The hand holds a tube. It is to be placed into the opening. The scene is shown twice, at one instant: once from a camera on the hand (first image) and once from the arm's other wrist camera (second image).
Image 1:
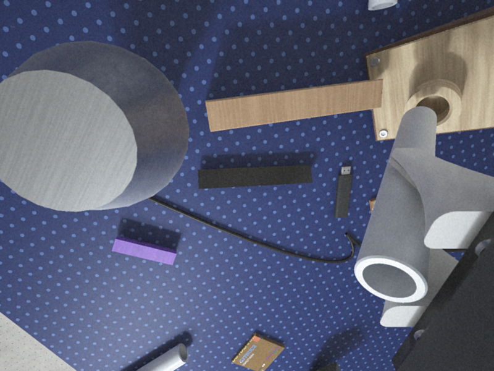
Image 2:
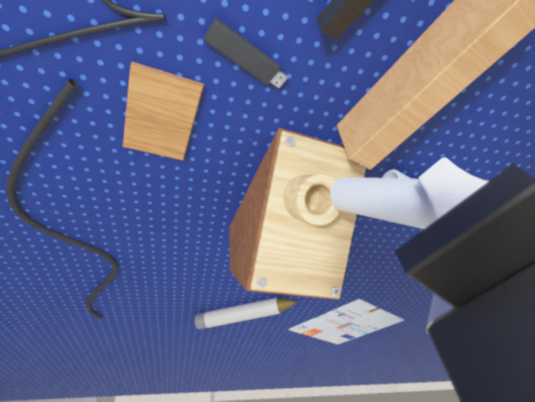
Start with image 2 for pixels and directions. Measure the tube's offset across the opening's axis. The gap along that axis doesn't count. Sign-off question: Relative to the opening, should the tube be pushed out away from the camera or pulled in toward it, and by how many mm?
In toward the camera, 1.9 mm
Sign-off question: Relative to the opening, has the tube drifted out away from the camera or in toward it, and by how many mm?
Out away from the camera, 1.9 mm
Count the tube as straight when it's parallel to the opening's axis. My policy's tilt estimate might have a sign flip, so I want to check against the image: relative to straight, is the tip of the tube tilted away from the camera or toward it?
The tip is tilted away from the camera.
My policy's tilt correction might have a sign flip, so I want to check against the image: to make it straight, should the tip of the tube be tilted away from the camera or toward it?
The tip should be tilted toward the camera.
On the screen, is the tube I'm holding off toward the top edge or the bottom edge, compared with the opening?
top
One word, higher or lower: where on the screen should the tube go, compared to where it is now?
lower
